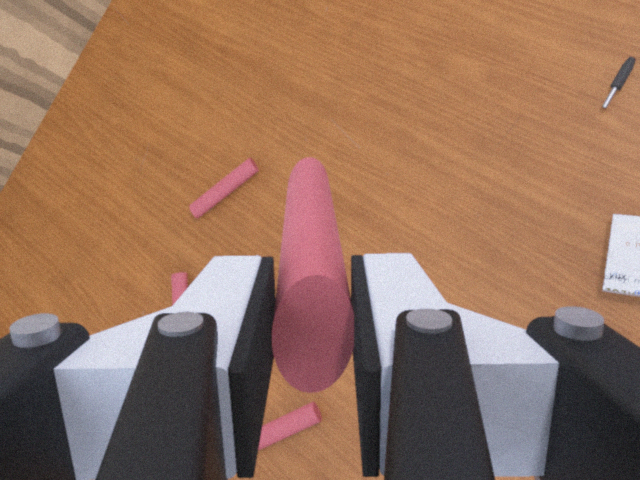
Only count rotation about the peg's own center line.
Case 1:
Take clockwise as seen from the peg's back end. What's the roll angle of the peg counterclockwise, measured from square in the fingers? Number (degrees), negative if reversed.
-5.1

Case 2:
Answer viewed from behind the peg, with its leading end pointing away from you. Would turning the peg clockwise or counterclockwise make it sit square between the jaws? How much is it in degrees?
5.1° counterclockwise
